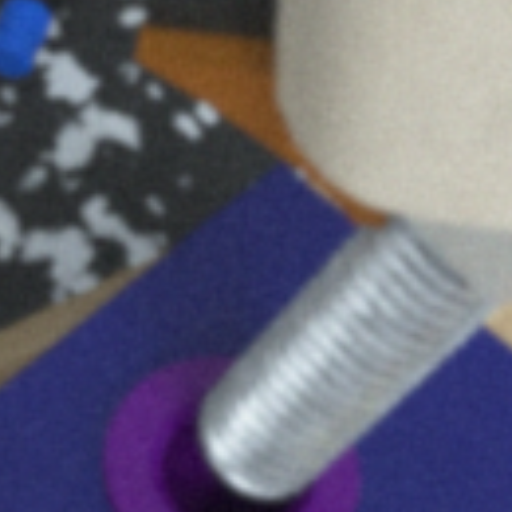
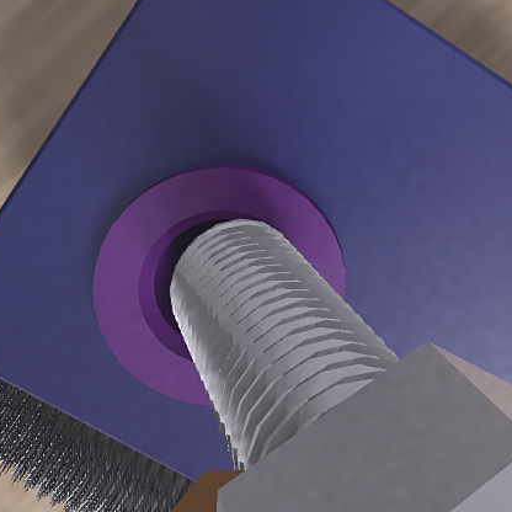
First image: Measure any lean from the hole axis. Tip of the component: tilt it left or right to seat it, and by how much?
Right by 17°
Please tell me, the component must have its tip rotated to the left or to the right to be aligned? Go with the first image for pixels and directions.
To the right.
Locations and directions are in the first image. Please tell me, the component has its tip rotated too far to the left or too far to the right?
Too far to the left.
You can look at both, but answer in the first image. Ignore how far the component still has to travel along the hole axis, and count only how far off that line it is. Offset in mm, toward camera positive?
-3 mm
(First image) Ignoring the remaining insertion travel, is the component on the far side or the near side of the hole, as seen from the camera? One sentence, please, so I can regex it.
It is on the far side.
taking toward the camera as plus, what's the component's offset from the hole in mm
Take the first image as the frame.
-3 mm
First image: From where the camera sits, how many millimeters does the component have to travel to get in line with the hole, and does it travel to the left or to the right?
2 mm, to the left
